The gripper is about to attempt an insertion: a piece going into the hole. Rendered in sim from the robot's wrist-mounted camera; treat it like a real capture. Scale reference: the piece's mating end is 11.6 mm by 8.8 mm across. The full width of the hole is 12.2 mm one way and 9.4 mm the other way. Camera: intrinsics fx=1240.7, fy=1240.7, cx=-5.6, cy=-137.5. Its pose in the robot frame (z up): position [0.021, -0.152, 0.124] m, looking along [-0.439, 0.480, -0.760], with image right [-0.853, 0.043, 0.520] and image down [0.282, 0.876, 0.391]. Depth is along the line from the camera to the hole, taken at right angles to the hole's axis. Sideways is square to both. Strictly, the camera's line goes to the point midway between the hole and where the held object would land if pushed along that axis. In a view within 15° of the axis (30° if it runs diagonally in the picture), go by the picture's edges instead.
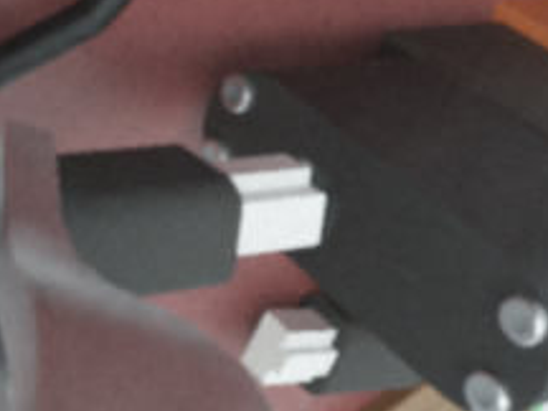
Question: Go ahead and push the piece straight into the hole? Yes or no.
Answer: No. Swing the piece's rear end 3° toward the bottom of the picture and 8° to the near side, pivoting on its tip. Roll it 13° clockwise, as seen from its rear end. Shift the piece 14.2 mm to the far side. Then slide it straight in.
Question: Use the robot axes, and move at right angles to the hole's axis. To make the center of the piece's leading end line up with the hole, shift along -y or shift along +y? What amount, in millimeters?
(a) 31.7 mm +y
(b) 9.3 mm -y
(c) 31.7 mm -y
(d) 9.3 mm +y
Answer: d
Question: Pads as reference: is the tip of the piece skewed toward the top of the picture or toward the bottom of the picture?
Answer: up
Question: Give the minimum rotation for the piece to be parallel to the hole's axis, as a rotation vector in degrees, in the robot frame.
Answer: [-3, -7, -3]
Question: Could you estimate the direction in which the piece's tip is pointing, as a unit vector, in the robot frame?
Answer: [-0.95, 0.28, 0.13]
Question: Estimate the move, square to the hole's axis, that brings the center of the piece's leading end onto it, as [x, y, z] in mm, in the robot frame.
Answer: [3.4, 9.3, -10.1]
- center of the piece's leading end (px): (293, 200)
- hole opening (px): (304, 201)
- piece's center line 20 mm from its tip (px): (168, 215)
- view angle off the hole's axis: 42°
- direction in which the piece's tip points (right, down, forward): [0.89, 0.03, 0.46]
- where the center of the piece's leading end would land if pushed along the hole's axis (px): (377, 185)
